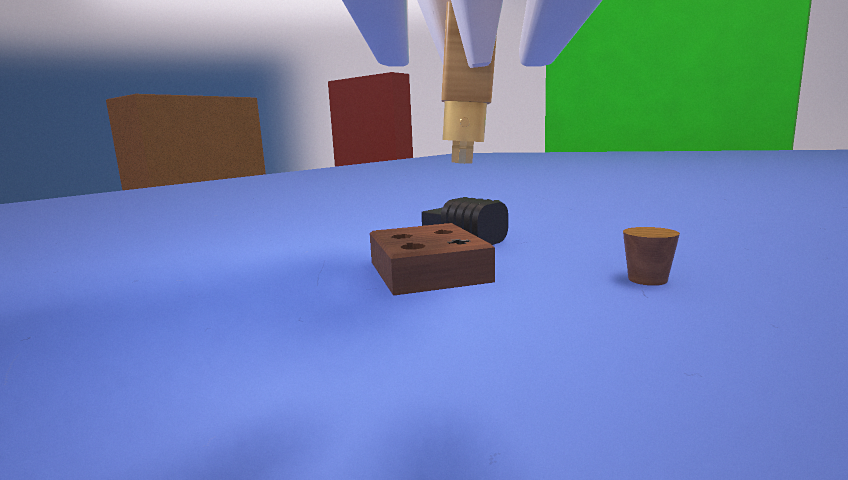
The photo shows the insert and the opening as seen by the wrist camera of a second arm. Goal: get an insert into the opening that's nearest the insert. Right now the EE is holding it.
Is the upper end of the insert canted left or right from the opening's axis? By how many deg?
Right, 5.3 deg
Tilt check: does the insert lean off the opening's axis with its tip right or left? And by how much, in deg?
Left, 5.3 deg
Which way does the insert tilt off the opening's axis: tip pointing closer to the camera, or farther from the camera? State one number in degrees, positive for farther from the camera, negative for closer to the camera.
+0.2
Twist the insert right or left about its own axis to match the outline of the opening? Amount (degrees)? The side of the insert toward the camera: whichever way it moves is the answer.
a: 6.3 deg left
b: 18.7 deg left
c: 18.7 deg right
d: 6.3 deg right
c
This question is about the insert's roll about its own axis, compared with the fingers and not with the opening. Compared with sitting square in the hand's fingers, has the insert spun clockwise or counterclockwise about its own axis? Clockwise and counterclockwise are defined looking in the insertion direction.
Clockwise
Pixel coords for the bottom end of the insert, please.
[461, 162]
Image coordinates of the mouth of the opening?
[458, 241]
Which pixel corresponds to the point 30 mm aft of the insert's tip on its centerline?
[466, 89]
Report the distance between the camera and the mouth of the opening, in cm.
21.1 cm
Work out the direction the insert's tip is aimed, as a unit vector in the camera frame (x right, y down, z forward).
[-0.05, 0.97, 0.23]
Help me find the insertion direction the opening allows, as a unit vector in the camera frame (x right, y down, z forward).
[0.04, 0.97, 0.22]
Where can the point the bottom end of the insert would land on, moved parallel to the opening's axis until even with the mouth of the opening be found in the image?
[463, 241]
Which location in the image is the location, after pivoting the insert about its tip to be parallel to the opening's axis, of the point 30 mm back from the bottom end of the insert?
[459, 89]
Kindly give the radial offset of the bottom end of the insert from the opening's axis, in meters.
0.0024 m
